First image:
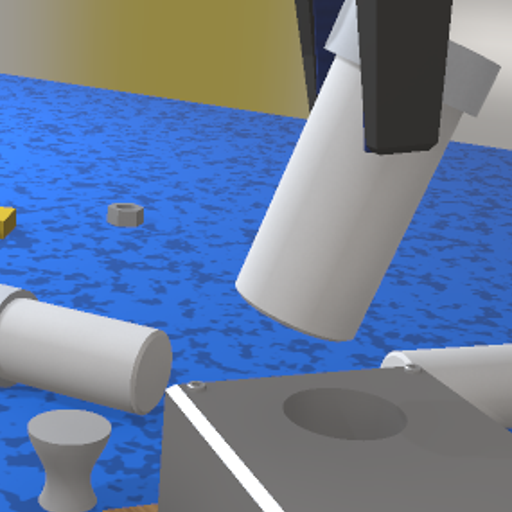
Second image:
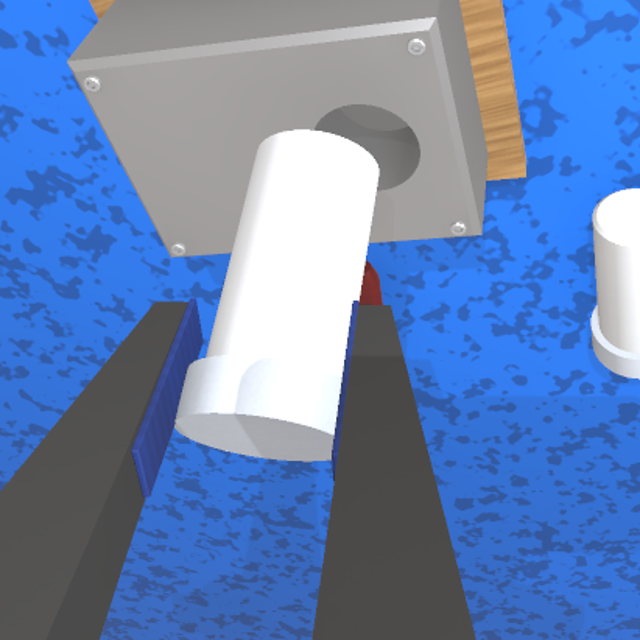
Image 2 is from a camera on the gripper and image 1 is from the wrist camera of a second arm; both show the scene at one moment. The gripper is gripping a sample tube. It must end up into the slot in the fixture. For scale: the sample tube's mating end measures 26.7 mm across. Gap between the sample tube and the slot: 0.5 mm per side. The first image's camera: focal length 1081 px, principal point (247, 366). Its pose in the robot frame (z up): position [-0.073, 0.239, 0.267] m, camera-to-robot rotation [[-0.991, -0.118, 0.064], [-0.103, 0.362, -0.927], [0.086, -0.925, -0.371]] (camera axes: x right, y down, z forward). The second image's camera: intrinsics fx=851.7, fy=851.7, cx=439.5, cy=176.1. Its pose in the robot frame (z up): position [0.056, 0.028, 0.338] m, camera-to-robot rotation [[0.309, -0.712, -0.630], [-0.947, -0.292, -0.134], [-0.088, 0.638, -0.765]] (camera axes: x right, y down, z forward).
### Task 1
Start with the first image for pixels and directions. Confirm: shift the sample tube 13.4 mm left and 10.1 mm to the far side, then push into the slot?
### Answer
No. That move goes the wrong way. Tilt the sample tube's tail end 18° left and 5° to the near side, pivoting on its tip. Move the sample tube 13.4 mm right and 10.1 mm to the far side. Then push it straight in.
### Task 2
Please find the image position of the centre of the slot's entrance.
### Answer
(344, 412)
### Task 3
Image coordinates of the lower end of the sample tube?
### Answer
(293, 313)
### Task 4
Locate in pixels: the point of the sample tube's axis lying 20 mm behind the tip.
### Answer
(334, 224)
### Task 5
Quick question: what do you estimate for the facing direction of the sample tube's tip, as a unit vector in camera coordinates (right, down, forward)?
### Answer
[-0.40, 0.87, 0.29]
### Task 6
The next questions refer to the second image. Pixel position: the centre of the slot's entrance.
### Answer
(365, 149)
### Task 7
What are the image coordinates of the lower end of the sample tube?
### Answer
(319, 161)
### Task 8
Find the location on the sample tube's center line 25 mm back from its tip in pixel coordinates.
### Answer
(298, 264)
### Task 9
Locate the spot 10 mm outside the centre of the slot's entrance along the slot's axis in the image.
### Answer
(359, 174)
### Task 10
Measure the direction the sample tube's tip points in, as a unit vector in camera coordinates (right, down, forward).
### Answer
[0.10, -0.85, 0.52]
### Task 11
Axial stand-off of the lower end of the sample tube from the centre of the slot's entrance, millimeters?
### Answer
25.0 mm
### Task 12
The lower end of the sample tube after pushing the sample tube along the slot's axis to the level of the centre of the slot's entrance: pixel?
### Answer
(339, 96)
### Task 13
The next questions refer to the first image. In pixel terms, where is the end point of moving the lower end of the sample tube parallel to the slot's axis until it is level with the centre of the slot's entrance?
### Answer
(281, 424)
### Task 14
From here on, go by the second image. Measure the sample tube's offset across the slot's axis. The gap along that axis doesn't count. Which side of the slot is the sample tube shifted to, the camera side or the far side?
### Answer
The camera side, 13.7 mm.
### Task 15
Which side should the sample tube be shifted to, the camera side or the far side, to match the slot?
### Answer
The far side, 13.7 mm.
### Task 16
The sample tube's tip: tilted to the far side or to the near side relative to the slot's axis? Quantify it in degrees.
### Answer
18° to the near side
